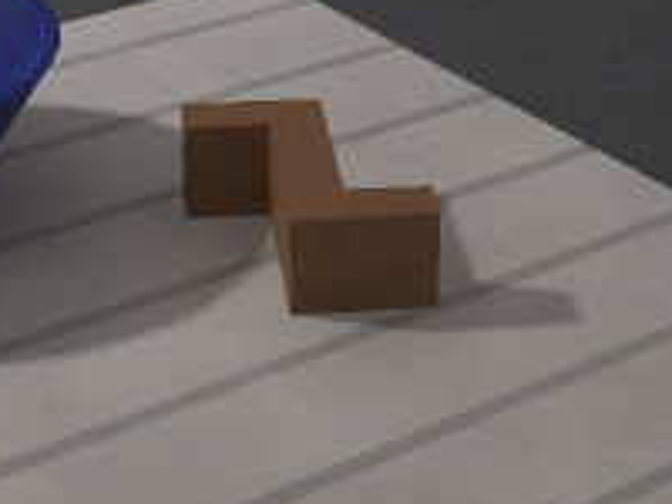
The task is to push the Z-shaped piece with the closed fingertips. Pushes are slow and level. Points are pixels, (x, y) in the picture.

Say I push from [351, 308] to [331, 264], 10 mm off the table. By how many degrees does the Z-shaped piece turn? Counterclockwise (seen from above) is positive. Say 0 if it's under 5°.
0
